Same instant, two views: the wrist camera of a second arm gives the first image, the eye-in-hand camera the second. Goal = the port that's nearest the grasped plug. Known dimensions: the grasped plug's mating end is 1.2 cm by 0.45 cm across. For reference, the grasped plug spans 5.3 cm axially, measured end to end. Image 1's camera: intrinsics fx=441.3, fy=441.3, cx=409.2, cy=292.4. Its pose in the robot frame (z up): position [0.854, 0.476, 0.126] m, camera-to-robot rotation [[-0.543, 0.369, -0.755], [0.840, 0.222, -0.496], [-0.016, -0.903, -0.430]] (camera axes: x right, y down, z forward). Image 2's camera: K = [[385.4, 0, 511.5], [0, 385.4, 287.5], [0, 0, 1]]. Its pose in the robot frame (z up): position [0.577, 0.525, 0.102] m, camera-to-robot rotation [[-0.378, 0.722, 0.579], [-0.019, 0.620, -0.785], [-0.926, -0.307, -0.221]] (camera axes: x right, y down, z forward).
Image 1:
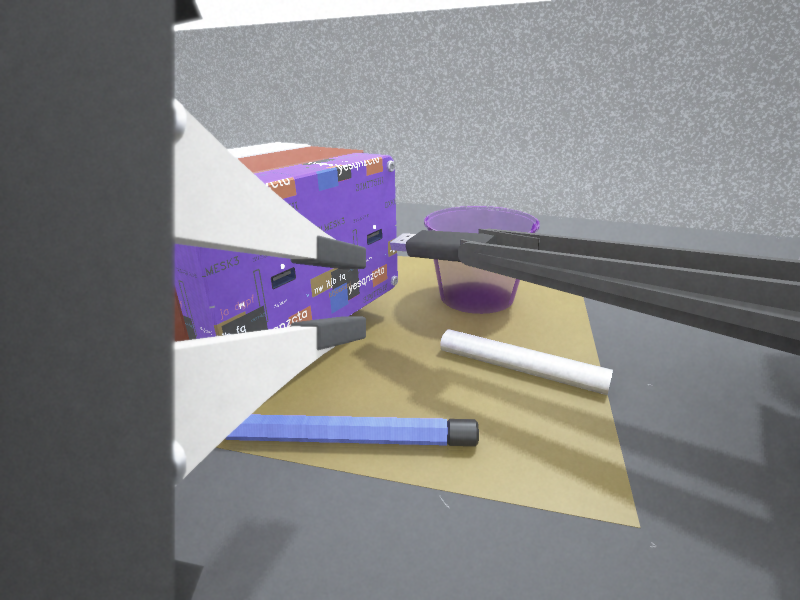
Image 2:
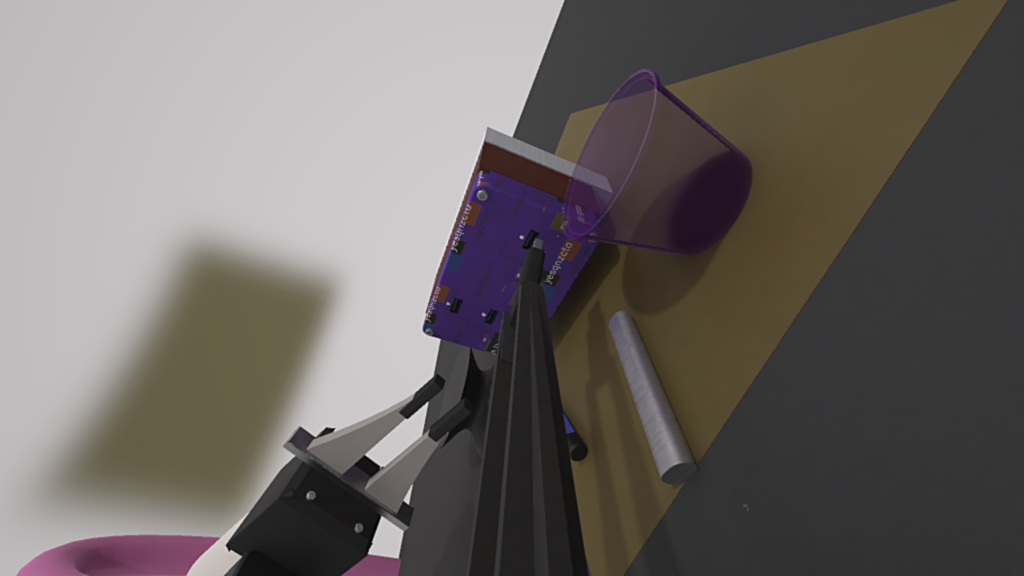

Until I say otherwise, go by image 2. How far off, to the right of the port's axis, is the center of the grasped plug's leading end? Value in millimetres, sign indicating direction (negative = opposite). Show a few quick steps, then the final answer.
Tip at (536, 248), port at (530, 240)
Gap along the axis ≈ 12.0 mm
Pushed straight in, it lands at (535, 236)
Its miss has a component of 5.3 px right
Scale that way ≈ 1.8 px/mm
Offset = 5.3 / 1.8 = 2.9 mm
Answer: 2.9
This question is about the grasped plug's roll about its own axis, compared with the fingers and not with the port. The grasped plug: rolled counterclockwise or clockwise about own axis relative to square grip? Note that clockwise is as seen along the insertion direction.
Counterclockwise
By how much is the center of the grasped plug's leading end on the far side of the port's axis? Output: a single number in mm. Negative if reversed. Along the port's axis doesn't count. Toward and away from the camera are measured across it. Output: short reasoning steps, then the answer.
Image 2: tip at (536, 248), port at (530, 240)
Image 1: tip at (397, 241), port at (374, 236)
Let g be the gap along the axis, d the offset away from image 2's camera, and s the offset to the right in image 2
s ≈ 3.0 mm
In image 2 it looks 4.2 mm out along the axis: 0.52 g + 0.85 d - 0.01 s = 4.2
In image 1 it looks 11.9 mm out along the axis: 0.81 g - 0.38 d + 0.44 s = 11.9
Solving: g = 12.0 mm, d = -2.3 mm
Answer: -2.3
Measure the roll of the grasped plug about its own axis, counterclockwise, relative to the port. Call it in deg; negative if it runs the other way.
8
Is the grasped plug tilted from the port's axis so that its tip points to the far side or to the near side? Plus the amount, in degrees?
Near side, 1°
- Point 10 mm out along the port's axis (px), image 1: (390, 239)
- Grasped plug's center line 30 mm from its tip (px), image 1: (445, 245)
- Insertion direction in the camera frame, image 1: [-0.84, -0.22, 0.50]
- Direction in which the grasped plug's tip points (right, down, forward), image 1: [-0.79, -0.13, 0.60]
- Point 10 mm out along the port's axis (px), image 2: (530, 250)
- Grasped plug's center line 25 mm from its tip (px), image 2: (530, 276)
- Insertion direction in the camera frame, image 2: [0.02, -0.62, 0.78]
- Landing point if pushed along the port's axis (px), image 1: (378, 237)
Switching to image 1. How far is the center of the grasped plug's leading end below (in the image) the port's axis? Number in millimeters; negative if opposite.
0.2
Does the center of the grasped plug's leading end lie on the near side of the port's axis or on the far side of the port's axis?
Far side
